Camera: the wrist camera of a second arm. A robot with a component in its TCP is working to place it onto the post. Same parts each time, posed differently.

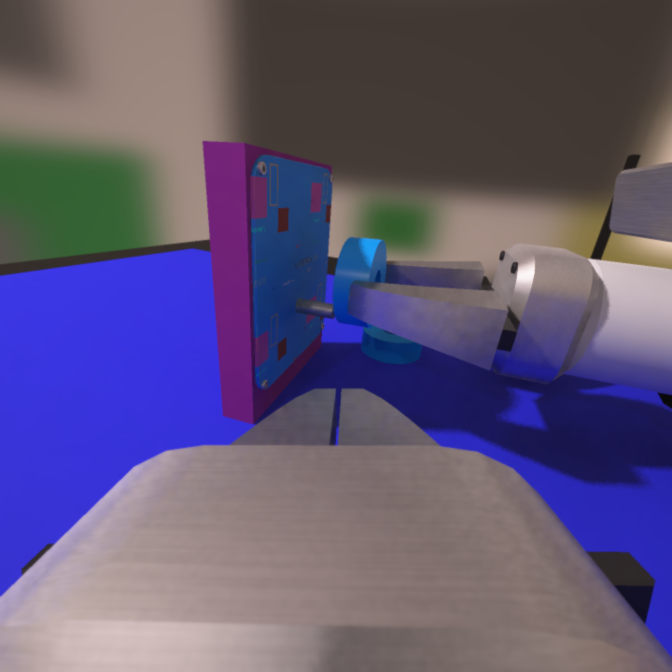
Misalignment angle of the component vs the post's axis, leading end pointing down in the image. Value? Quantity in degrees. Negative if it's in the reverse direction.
1
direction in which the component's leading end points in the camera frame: [-0.95, -0.17, 0.28]

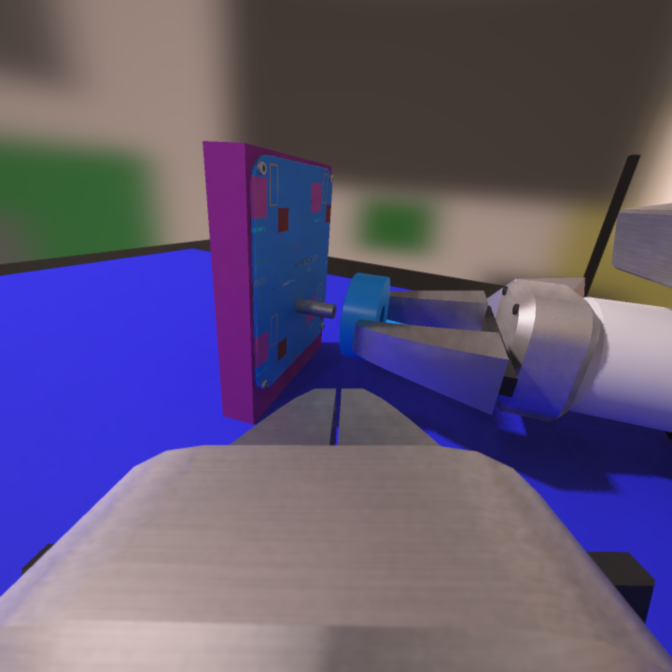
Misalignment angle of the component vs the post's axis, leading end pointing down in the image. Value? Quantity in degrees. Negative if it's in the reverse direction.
0
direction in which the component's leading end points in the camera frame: [-0.95, -0.18, 0.25]

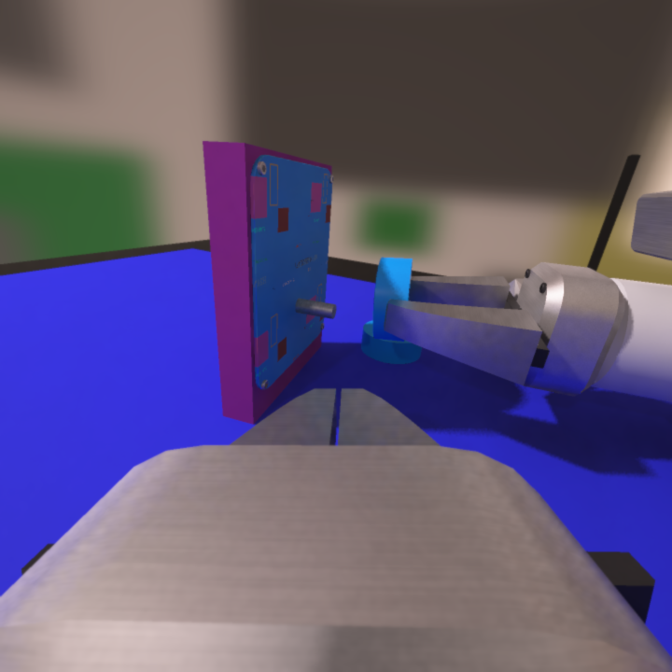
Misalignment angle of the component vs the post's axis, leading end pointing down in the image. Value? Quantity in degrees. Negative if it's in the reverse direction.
5
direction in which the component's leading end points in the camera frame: [-0.97, -0.10, 0.21]

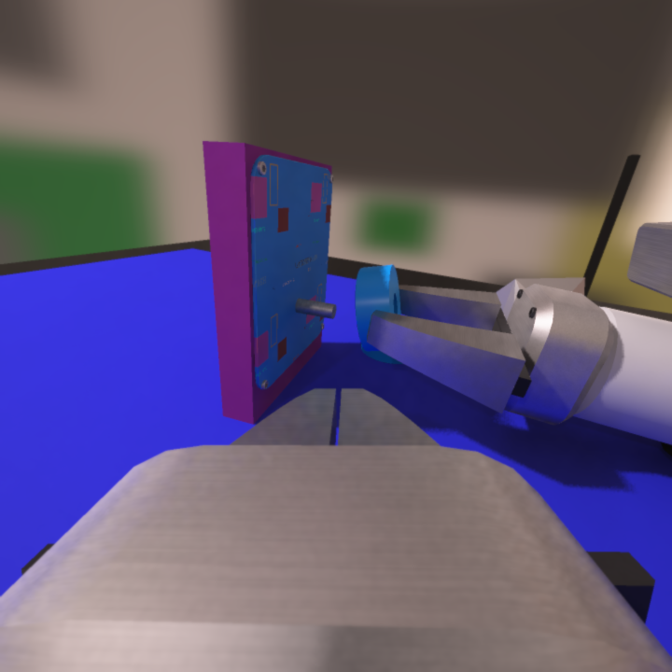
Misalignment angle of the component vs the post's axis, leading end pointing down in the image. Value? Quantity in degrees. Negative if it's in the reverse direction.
13
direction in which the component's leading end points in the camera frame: [-0.95, 0.04, 0.30]

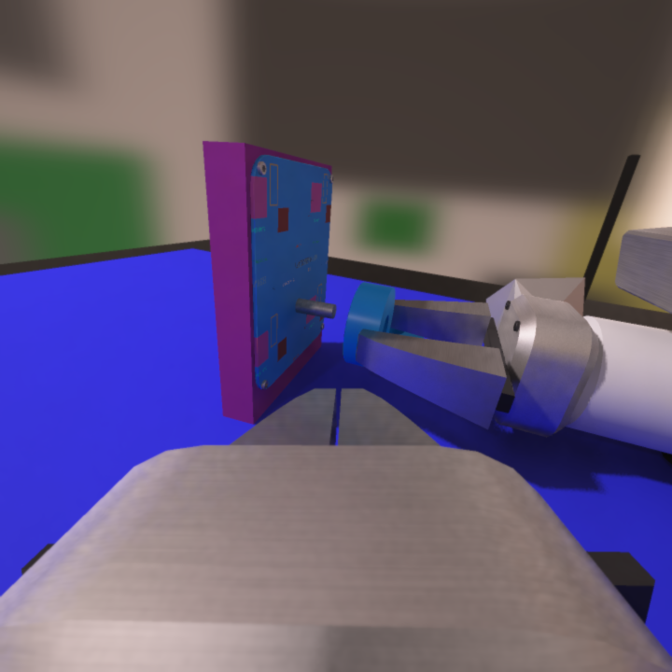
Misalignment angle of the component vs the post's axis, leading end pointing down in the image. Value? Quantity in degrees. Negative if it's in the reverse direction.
-2
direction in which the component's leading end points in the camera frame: [-0.94, -0.22, 0.26]
